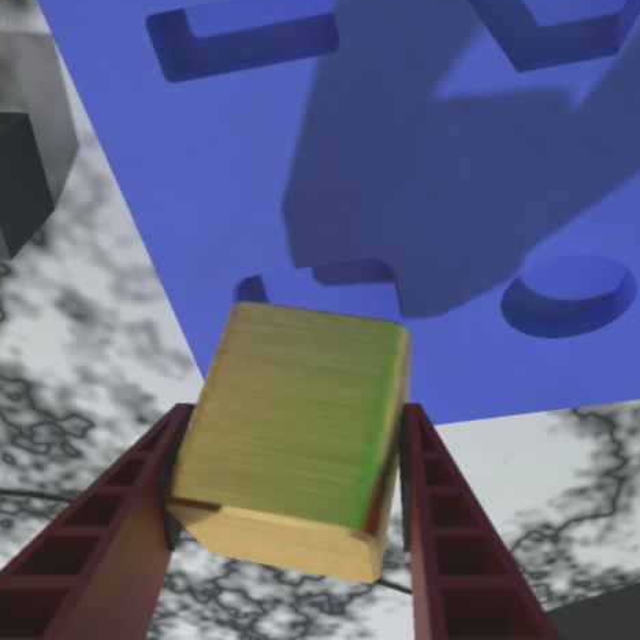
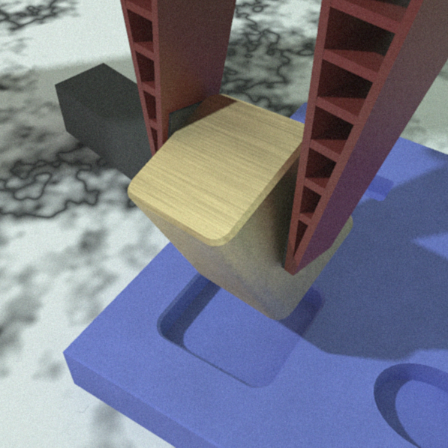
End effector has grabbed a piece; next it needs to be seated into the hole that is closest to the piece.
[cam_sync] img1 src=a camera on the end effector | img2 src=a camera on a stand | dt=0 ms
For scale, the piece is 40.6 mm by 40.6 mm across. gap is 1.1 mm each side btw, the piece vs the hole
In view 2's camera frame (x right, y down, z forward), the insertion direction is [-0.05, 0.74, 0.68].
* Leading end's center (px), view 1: (327, 354)
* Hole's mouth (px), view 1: (326, 333)
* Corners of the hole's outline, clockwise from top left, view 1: (230, 281), (389, 256), (412, 379), (272, 398)
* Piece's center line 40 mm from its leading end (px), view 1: (284, 521)
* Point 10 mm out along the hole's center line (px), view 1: (324, 356)
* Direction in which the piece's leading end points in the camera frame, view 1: [0.18, -0.82, 0.54]
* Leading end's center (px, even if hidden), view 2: (273, 245)
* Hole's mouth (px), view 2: (243, 310)
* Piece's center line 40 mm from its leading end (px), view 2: (223, 171)
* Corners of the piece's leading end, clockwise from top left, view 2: (266, 181), (355, 222), (282, 322), (196, 267)
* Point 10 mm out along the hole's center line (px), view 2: (243, 292)
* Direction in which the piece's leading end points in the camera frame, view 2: [0.32, 0.58, 0.75]
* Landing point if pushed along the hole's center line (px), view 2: (271, 291)
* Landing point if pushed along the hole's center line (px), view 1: (332, 297)
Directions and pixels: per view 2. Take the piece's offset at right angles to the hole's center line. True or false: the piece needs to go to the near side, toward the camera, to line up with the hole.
True
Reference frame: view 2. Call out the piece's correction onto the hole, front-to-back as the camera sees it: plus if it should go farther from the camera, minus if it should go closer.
-8 mm
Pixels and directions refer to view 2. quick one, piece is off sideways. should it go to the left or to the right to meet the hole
to the left
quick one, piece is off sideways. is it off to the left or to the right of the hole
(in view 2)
to the right
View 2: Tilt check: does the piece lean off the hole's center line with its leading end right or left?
Right
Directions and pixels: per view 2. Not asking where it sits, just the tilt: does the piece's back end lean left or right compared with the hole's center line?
Left
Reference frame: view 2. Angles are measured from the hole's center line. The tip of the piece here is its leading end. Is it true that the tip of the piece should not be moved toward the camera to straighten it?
No
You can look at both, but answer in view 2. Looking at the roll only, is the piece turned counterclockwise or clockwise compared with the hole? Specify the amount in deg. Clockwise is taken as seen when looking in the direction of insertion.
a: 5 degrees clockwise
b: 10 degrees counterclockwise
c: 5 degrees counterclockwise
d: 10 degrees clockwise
d
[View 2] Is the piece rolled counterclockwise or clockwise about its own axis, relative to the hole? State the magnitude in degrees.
Clockwise, 10 degrees
